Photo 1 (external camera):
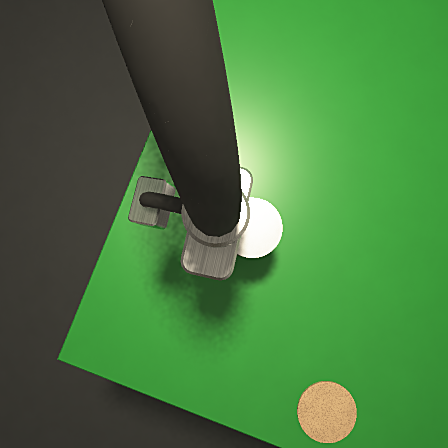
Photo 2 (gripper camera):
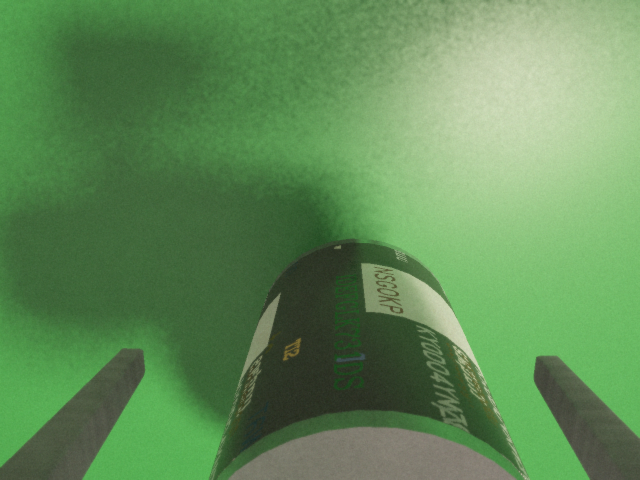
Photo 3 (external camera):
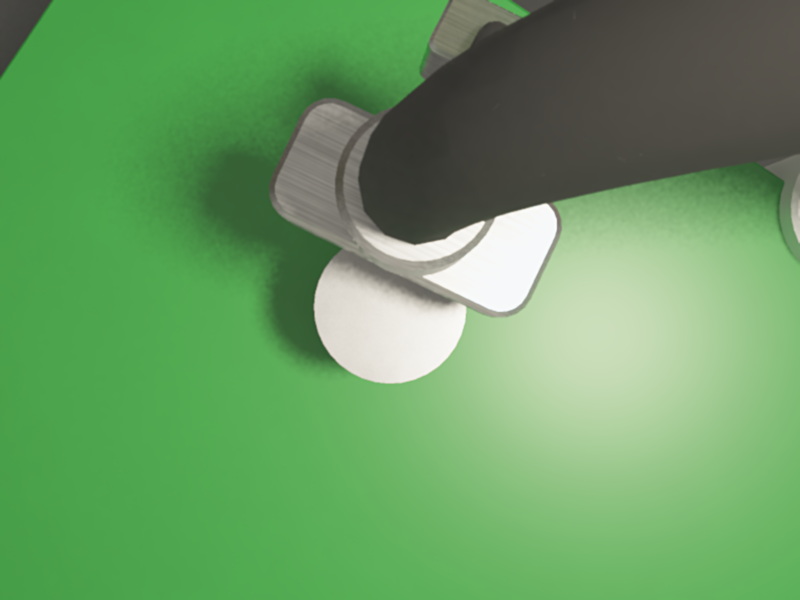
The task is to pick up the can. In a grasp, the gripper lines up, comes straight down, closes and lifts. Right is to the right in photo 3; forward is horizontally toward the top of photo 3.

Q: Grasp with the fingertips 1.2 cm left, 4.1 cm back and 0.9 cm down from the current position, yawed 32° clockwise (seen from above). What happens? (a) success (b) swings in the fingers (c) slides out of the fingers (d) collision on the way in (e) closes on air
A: a
